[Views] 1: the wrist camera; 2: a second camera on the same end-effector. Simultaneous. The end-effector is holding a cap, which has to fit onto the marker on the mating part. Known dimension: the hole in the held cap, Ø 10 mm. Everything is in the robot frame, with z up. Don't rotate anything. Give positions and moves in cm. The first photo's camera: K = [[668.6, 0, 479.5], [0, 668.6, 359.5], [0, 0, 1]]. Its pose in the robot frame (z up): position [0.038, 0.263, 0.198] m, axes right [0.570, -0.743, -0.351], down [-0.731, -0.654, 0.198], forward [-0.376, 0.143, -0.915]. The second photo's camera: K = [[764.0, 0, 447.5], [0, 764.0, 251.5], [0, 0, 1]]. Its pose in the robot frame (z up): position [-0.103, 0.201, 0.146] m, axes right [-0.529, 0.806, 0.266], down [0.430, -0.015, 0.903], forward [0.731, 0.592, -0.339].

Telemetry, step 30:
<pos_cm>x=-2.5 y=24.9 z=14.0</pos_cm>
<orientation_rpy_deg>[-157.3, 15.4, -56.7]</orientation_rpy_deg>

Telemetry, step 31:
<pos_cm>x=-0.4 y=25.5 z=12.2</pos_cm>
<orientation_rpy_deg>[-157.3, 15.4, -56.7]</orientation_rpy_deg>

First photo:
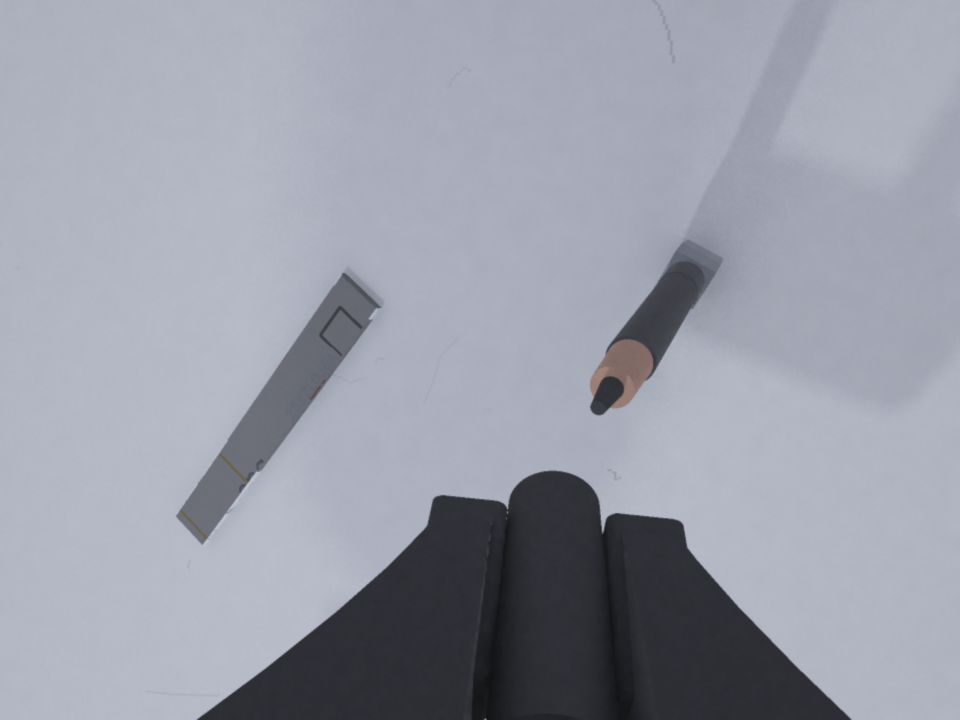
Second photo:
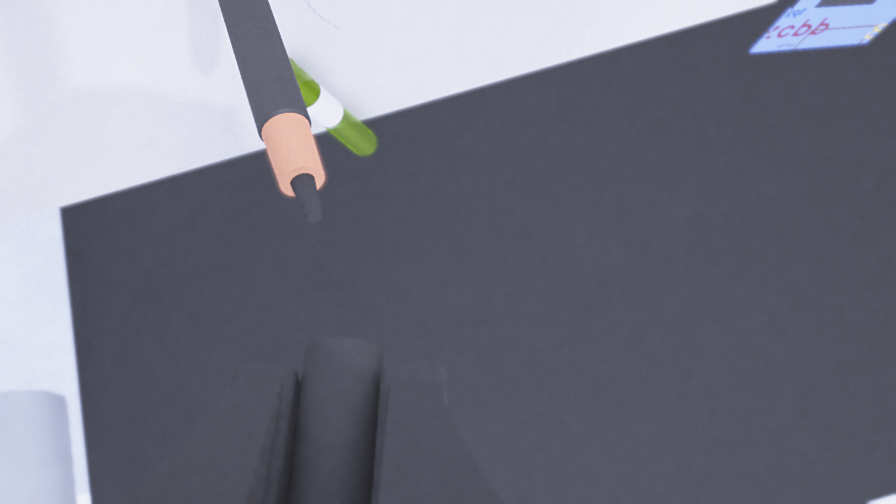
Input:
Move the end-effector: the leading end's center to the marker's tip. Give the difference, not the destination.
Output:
x=0.6 y=0.3 z=-2.6
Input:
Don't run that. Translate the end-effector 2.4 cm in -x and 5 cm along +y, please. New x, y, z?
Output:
x=-2.8 y=30.5 z=12.2
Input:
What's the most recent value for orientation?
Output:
[-157.3, 15.4, -56.7]
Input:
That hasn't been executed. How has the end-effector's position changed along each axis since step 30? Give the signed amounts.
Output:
x=2.1 y=0.6 z=-1.8
